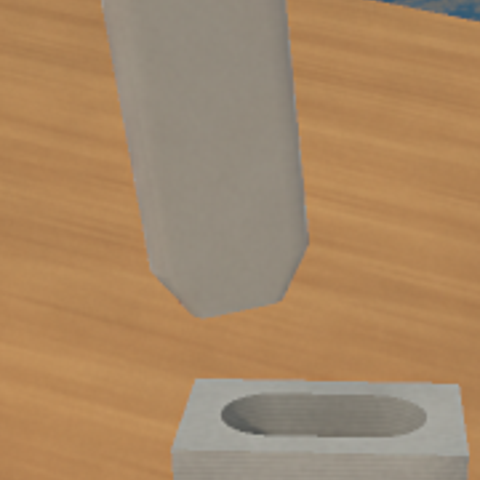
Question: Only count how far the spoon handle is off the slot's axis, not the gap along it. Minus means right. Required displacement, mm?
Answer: -6.8 mm

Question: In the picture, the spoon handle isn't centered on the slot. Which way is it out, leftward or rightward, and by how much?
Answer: Leftward, 6.8 mm

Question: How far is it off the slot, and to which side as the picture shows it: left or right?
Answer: 6.8 mm to the left

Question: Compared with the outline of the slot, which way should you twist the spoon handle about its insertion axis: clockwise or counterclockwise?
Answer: Twist it clockwise.

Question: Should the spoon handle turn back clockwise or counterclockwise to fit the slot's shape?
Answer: clockwise

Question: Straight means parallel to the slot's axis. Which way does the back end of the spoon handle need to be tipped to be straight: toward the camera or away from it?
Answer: The back end needs to be tipped away from the camera.

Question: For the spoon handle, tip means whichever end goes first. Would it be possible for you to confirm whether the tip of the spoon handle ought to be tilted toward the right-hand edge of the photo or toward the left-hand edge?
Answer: It ought to be tilted toward the left-hand edge.

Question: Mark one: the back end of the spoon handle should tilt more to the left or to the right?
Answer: right
